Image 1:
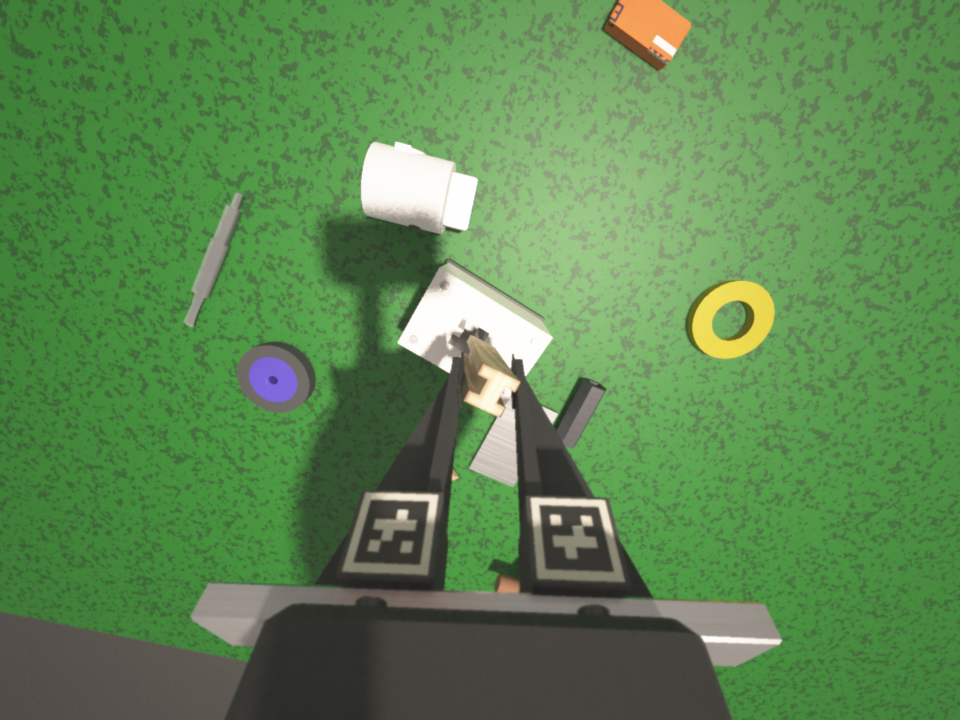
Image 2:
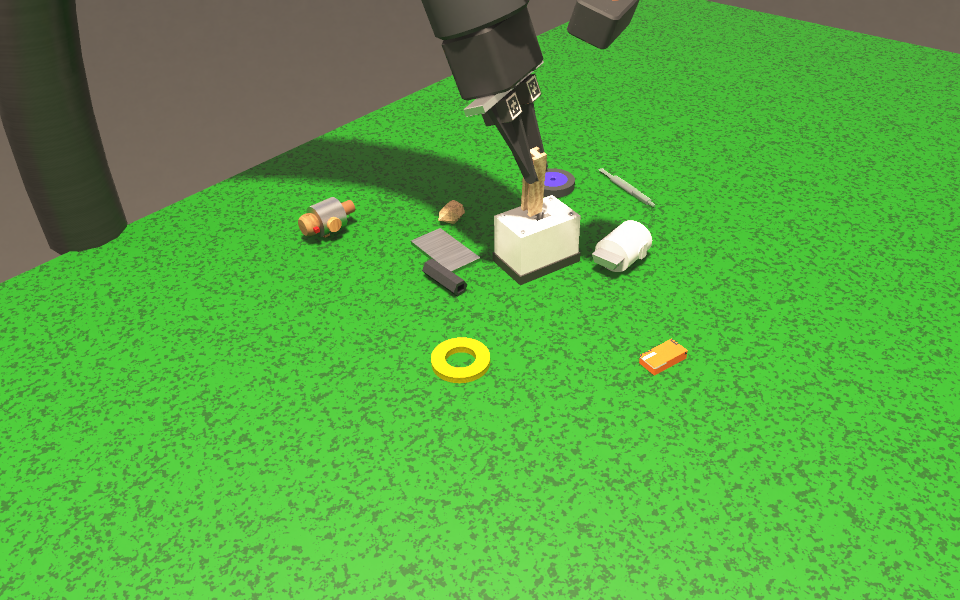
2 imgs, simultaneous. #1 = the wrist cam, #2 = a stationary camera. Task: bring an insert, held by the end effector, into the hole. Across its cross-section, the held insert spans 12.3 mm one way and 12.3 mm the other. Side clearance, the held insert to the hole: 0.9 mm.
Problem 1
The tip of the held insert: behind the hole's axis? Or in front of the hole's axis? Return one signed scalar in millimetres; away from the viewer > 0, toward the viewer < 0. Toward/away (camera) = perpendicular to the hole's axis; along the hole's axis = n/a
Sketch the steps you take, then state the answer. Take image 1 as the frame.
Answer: Image 1: tip at [476, 352], hole at [468, 338]
Image 2: tip at [531, 210], hole at [539, 214]
Let g be the gap along the axis, d the offset away from image 1's camera, and s the offset to the right in image 1
s ≈ 4.6 mm
In image 1 it looks 5.4 mm out along the axis: 0.26 g + 0.96 d - 0.05 s = 5.4
In image 2 it looks 2.5 mm out along the axis: 0.85 g + 0.29 d - 0.45 s = 2.5
Solving: g = 3.7 mm, d = 4.9 mm
Answer: +4.9
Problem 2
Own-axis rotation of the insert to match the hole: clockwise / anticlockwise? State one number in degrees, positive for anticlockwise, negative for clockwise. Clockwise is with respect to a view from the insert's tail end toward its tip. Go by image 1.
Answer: -4
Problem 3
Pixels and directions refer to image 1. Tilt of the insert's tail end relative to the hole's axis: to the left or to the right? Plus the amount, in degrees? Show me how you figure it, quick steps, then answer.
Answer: Tip at [476, 352]
50 mm back along its center line: [489, 384]
If it were straight, that would be at [470, 399]
The difference has a component of 15.9 px to the right
At about 3.2 px/mm, that's 15.9 / 3.2 = 5.0 mm
Its tail end leans asin(5.0 / 50) = 6° that way, so its tip points to the left
Answer: 6° right
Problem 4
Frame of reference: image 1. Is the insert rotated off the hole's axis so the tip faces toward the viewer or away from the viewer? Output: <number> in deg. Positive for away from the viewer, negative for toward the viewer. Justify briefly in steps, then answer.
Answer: Tip at [476, 352]
50 mm back along its center line: [489, 384]
If it were straight, that would be at [470, 399]
The difference has a component of 17.1 px toward the viewer
At about 2.95 px/mm, that's 17.1 / 2.95 = 5.8 mm
Its tail end leans asin(5.8 / 50) = 7° that way, so its tip points away from the viewer
Answer: +7
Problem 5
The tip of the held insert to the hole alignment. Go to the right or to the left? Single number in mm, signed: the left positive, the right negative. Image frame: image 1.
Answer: +4.6
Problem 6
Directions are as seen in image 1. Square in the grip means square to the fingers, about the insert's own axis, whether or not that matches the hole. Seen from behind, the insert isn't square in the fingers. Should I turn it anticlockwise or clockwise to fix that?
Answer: anticlockwise
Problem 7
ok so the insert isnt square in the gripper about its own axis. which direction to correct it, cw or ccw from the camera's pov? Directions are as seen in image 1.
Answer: ccw
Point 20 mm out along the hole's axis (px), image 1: [465, 351]
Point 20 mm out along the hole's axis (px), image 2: [540, 192]
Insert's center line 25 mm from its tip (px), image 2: [533, 186]
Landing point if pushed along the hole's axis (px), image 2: [531, 214]
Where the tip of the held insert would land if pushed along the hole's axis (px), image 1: [476, 350]
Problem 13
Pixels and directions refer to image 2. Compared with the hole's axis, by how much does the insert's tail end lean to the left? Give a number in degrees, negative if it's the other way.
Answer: -3
